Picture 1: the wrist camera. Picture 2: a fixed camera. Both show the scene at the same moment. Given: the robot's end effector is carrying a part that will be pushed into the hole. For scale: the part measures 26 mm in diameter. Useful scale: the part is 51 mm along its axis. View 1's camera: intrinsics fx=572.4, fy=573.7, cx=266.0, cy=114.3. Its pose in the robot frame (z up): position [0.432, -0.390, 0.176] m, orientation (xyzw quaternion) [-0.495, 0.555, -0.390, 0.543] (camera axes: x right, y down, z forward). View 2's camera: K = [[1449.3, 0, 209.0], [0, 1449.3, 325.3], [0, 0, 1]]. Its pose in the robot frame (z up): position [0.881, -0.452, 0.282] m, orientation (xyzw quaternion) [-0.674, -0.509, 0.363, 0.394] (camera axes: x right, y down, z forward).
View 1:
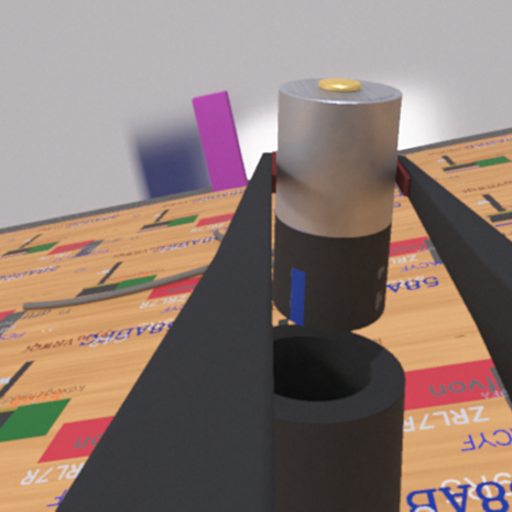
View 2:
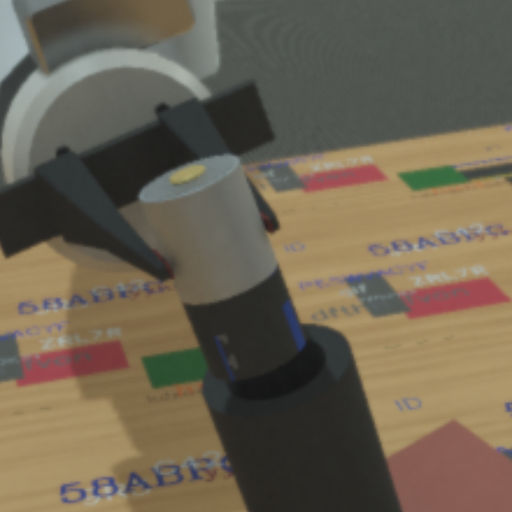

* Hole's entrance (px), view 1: (309,365)
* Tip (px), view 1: (328,299)
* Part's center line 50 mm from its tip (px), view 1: (339,88)
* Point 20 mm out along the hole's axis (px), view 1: (311,276)
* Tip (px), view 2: (258,355)
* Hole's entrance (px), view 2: (275,368)
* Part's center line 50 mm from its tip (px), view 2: (188,177)
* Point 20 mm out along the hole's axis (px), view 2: (253,306)
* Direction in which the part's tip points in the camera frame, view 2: [0.35, 0.87, 0.35]
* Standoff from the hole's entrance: 11.3 mm
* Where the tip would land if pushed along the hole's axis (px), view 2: (270,390)
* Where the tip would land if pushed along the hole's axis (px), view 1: (326,346)

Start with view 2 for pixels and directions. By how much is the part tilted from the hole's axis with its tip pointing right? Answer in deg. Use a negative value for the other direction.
2

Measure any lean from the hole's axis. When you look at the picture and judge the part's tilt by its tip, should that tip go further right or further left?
The tip should go further left.

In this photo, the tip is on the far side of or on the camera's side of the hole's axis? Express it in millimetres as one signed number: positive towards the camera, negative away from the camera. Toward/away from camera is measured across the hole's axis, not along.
9.4

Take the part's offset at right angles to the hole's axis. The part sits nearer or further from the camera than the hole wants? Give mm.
Nearer, 9.4 mm.

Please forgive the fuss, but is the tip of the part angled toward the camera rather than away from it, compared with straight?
Yes

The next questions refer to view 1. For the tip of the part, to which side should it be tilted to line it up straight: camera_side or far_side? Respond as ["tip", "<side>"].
["tip", "camera_side"]

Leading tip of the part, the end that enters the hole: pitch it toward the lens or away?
Toward the lens

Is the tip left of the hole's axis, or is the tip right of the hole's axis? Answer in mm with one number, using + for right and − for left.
3.8

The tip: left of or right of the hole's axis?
Right
